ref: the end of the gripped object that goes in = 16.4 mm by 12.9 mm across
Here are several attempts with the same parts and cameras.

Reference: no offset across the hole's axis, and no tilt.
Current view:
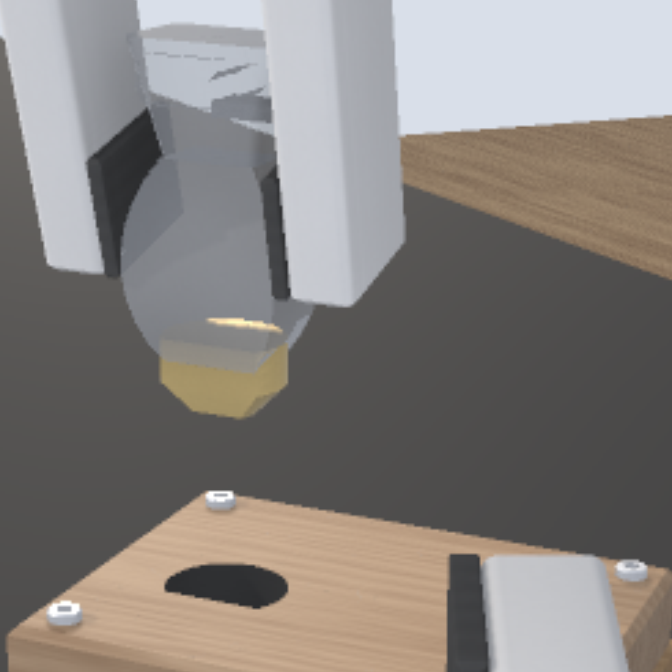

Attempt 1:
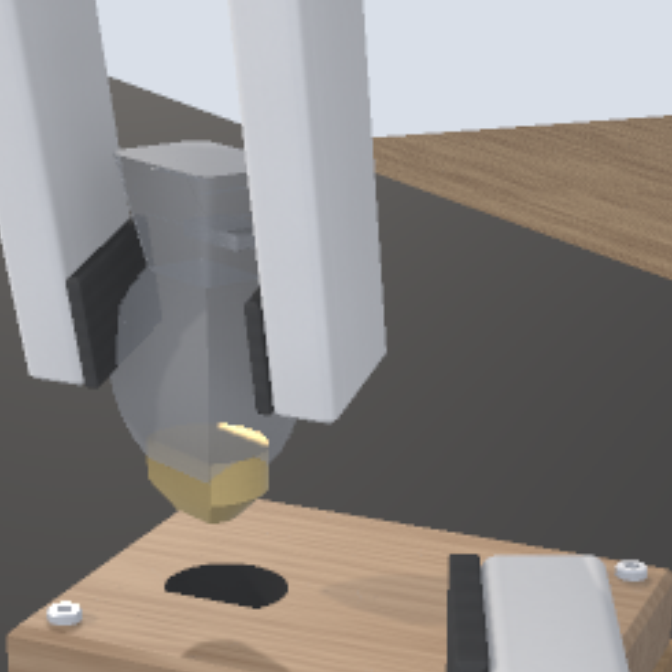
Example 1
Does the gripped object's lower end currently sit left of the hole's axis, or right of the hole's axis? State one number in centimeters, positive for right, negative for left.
-0.24
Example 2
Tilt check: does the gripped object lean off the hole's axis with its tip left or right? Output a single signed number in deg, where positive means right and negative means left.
0.0
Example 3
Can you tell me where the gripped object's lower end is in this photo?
[207, 512]
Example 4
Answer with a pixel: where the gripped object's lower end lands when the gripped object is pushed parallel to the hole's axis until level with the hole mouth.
[208, 587]
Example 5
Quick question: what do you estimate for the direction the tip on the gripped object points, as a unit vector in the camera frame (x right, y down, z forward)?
[-0.03, 0.89, 0.46]

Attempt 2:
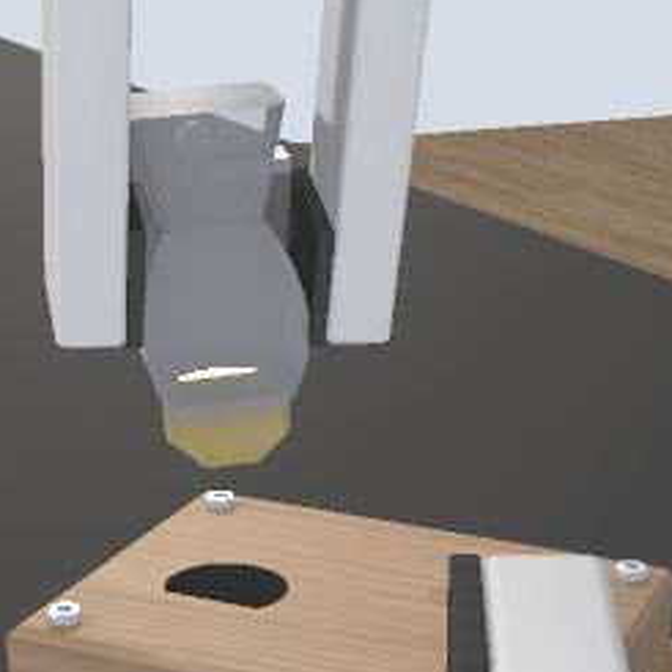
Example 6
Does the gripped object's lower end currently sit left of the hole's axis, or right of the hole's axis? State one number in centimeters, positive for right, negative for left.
0.07
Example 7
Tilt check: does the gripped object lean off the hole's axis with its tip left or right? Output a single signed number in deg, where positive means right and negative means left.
4.5
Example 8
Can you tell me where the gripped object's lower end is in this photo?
[230, 458]
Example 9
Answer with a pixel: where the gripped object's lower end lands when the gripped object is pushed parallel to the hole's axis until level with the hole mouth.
[231, 582]
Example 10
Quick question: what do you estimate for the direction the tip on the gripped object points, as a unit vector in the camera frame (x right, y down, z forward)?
[0.04, 0.87, 0.50]

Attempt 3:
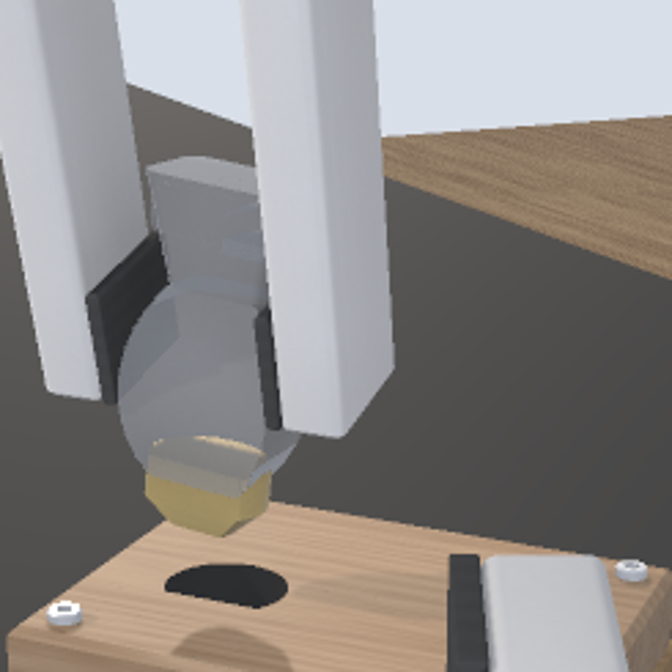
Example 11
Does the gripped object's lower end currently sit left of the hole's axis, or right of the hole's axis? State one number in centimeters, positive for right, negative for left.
-0.29
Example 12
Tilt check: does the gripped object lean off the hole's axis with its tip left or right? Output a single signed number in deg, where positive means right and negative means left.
-6.0
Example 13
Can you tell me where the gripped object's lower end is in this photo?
[204, 526]
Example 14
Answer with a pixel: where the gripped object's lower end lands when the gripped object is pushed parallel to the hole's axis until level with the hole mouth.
[204, 587]
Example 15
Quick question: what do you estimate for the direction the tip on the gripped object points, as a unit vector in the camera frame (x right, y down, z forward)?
[-0.14, 0.88, 0.45]
